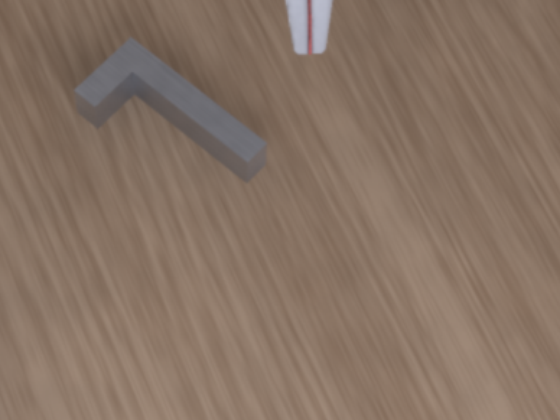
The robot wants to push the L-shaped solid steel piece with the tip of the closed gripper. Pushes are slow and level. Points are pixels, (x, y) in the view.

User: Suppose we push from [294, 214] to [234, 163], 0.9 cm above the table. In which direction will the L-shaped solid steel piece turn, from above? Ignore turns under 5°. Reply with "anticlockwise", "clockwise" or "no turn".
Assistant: no turn
